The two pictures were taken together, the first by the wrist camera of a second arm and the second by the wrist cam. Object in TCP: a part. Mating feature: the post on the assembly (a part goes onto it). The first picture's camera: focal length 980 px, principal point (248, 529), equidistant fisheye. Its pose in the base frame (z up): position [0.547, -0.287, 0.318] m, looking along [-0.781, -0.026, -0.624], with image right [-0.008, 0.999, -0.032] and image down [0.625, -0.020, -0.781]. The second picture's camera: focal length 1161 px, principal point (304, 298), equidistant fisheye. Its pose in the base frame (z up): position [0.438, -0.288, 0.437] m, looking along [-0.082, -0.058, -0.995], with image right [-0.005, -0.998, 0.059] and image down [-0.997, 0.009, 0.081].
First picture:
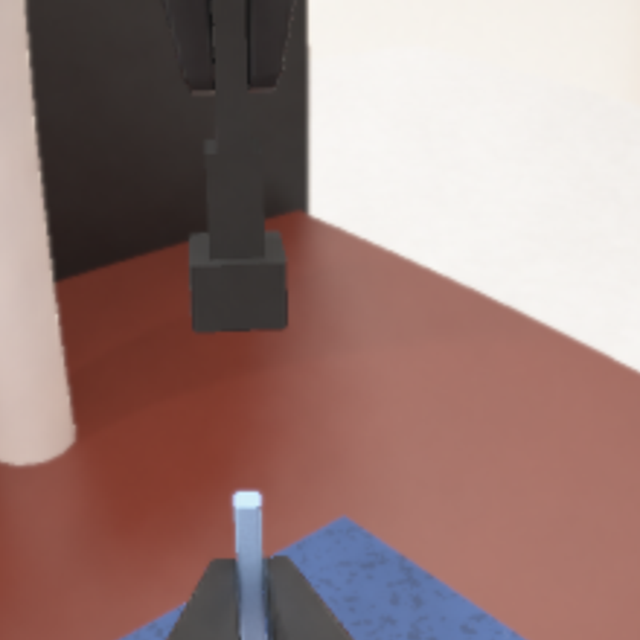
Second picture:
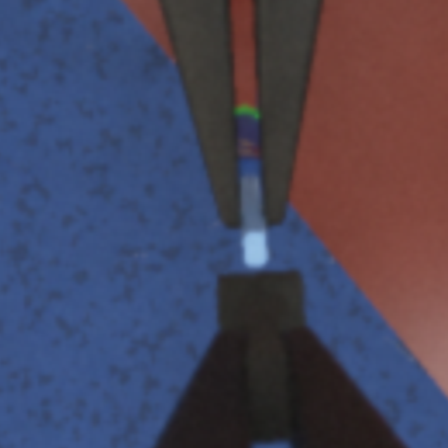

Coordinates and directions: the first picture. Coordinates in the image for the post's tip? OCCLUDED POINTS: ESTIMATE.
(247, 499)
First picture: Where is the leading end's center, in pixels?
(238, 311)
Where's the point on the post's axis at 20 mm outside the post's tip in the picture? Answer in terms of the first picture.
(241, 370)
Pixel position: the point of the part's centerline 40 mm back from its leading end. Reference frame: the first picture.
(229, 31)
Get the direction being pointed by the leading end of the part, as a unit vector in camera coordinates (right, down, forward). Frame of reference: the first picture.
[0.03, 0.83, 0.56]
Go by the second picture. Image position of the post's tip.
(255, 249)
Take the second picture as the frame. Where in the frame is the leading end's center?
(261, 319)
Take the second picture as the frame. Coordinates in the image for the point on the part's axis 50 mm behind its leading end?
(269, 398)
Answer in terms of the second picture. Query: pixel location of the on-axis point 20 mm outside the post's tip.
(258, 282)
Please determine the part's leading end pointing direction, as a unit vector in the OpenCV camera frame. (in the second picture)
[-0.05, -0.16, 0.99]
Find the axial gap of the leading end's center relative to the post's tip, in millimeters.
28 mm
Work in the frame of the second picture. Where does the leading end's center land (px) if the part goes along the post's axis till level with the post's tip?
(256, 269)
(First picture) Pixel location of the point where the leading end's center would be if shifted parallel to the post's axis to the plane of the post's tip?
(246, 490)
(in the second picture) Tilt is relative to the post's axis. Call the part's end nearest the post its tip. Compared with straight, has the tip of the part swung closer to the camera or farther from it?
farther
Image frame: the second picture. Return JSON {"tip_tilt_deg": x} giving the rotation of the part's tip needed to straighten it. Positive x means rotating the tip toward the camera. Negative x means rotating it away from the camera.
{"tip_tilt_deg": 9}
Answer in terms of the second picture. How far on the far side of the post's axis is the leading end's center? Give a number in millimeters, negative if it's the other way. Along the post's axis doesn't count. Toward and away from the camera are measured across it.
4
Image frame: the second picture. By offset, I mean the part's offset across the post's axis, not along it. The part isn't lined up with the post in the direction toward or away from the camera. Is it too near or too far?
Too far
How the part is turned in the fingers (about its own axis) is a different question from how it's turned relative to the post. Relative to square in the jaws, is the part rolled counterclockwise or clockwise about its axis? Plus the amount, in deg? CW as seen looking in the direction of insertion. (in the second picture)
0°
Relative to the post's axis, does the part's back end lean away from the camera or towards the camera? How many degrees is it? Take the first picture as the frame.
towards, 9°
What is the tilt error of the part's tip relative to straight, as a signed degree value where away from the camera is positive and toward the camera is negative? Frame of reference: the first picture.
+9°
